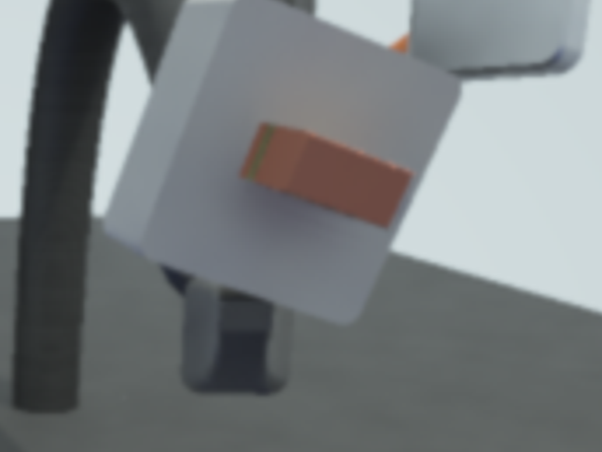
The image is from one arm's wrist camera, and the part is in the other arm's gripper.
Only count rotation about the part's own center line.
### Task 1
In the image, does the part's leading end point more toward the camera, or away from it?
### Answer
toward
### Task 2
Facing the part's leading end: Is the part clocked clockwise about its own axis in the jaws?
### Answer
yes
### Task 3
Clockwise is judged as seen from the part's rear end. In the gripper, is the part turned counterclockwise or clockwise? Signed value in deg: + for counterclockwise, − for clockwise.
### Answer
+18.5
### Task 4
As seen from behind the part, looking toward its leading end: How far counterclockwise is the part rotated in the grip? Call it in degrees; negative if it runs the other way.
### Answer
+18.5
